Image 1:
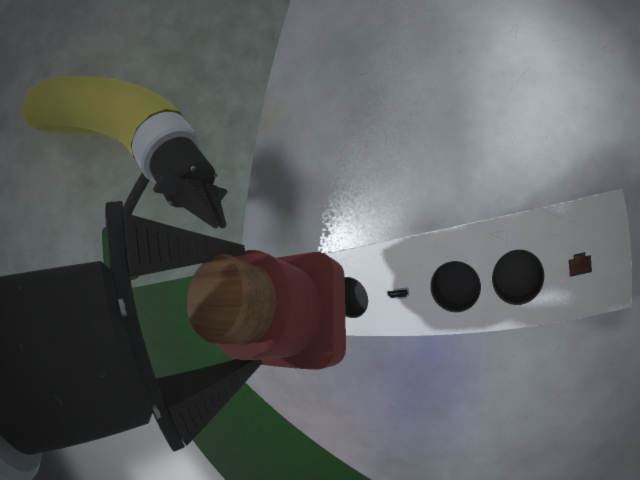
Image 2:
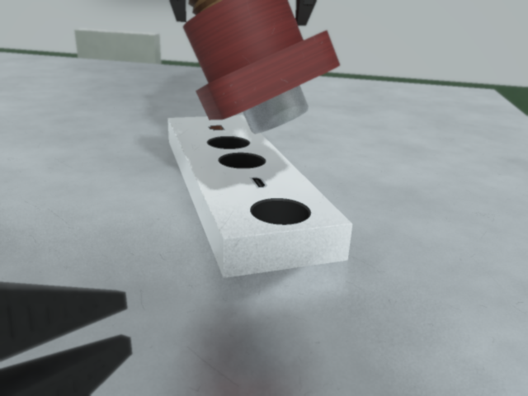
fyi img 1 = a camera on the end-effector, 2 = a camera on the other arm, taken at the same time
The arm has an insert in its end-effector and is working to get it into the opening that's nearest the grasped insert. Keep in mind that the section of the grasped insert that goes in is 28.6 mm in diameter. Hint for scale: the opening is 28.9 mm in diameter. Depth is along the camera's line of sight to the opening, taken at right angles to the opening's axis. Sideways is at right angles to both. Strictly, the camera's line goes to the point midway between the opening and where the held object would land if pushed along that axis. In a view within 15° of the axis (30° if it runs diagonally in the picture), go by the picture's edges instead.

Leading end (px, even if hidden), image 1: (306, 315)
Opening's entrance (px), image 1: (349, 297)
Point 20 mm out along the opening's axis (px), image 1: (332, 306)
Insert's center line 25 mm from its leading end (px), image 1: (282, 311)
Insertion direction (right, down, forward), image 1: [0.60, -0.11, 0.79]
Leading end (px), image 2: (280, 121)
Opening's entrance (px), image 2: (280, 210)
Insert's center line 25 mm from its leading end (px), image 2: (258, 69)
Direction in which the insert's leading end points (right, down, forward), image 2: [0.40, 0.88, 0.25]
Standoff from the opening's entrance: 45.8 mm
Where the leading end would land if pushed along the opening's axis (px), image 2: (275, 210)
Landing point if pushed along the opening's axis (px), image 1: (349, 294)
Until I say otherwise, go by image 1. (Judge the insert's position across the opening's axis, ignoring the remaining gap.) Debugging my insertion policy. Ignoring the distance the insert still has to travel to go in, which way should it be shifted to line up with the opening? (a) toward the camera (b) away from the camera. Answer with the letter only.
b
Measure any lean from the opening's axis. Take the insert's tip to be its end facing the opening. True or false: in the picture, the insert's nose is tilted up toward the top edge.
False
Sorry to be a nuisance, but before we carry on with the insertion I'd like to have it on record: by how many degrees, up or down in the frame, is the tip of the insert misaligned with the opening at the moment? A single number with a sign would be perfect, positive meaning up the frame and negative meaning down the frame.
-16°
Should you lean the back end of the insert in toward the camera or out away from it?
away
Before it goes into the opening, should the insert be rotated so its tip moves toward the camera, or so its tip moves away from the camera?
It should be rotated so its tip moves toward the camera.
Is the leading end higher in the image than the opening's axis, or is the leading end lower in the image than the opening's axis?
Higher
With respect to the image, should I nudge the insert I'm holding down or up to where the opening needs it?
down
